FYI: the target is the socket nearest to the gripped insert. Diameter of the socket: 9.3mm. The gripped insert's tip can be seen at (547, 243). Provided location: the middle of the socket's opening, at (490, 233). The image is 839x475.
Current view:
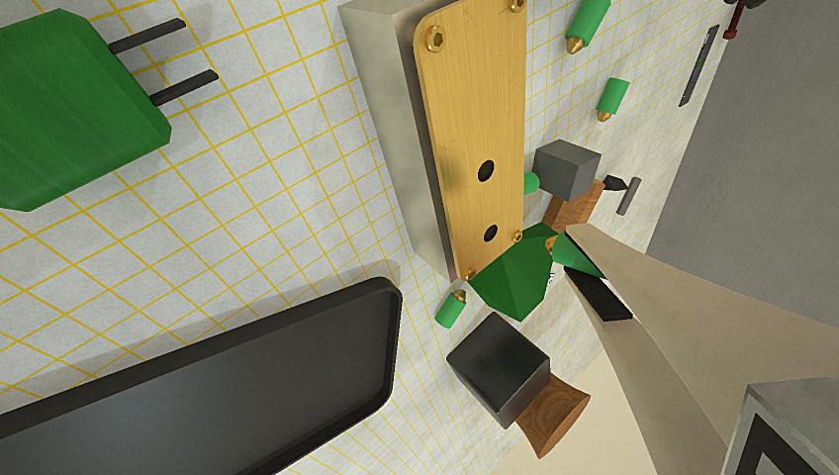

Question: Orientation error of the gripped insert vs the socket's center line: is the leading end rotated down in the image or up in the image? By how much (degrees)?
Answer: Down, 12°
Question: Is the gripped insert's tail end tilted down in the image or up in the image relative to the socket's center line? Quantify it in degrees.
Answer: Up, 12°
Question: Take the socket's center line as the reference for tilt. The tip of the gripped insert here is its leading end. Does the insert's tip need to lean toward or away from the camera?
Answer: It needs to lean toward the camera.
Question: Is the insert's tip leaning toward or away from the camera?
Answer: It's leaning away from the camera.
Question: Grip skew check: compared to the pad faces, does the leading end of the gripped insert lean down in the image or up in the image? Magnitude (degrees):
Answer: 0°
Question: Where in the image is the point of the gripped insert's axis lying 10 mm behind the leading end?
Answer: (569, 249)
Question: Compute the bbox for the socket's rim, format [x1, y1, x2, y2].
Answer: [483, 224, 497, 242]
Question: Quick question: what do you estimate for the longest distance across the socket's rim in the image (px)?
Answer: 20 px
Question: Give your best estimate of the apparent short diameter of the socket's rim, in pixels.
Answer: 10 px
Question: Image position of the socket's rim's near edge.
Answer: (486, 230)
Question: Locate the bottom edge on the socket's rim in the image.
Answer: (485, 241)
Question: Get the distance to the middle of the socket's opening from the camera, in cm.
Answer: 17.0 cm
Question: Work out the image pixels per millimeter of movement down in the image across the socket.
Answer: 2.1
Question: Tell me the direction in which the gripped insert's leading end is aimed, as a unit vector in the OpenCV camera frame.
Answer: [-0.60, -0.24, 0.76]
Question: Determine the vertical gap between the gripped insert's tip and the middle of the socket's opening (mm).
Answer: 27.0 mm
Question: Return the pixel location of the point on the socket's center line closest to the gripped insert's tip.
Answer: (537, 263)
